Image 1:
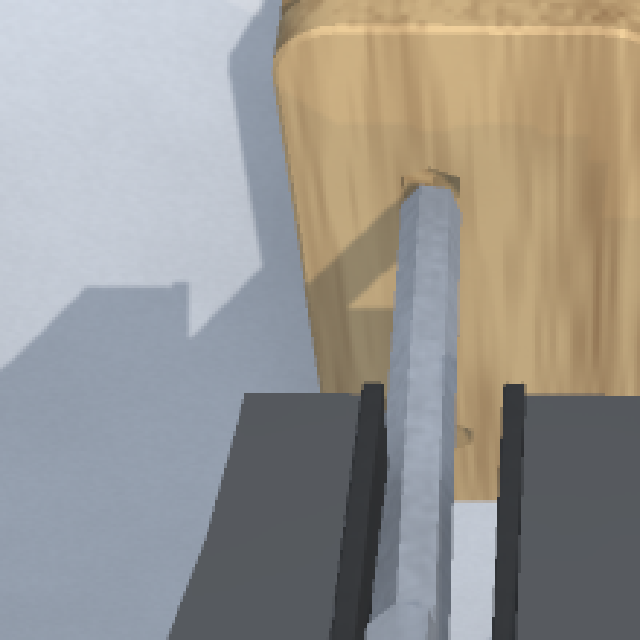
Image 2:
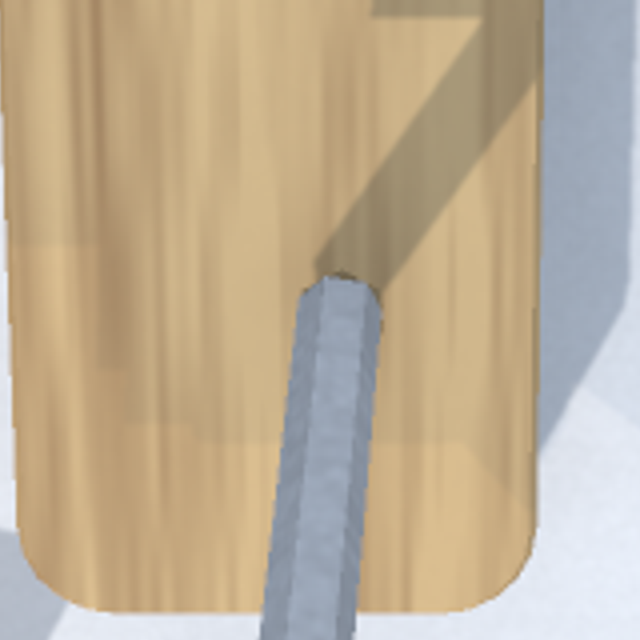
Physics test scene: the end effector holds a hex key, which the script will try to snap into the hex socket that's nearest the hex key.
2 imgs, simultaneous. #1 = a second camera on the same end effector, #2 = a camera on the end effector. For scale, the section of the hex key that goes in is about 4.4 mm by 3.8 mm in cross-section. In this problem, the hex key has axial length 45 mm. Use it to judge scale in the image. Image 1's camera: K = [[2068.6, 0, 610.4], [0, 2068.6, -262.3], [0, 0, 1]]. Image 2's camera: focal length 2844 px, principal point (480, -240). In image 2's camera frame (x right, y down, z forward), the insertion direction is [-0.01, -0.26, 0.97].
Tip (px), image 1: (431, 206)
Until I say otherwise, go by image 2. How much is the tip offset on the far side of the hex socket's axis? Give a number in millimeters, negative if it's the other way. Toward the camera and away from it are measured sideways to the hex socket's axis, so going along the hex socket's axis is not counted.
-1.1
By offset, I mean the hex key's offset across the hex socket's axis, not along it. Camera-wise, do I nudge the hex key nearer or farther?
farther
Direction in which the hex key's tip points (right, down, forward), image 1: [-0.05, -0.37, 0.93]
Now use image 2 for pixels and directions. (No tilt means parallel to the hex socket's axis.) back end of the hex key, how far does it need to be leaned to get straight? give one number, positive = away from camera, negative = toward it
-21°
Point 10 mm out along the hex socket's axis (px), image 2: (334, 402)
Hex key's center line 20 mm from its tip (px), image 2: (308, 617)
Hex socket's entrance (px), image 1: (430, 187)
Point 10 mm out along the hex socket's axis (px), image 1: (422, 306)
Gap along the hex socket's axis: 1.0 mm
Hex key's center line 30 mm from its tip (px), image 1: (416, 496)
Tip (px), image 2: (340, 301)
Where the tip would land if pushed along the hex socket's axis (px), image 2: (341, 293)
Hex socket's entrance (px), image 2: (341, 312)
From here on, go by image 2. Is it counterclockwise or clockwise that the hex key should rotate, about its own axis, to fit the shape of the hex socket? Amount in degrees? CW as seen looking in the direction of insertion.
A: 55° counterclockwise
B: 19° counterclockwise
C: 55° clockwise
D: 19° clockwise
D
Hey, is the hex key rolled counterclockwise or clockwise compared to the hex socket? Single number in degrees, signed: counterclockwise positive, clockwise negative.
19
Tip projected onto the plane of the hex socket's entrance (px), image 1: (431, 195)
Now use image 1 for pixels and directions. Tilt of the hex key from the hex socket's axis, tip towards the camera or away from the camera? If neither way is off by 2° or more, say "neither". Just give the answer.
Away
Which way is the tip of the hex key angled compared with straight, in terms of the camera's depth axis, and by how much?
Away from the camera, 21°
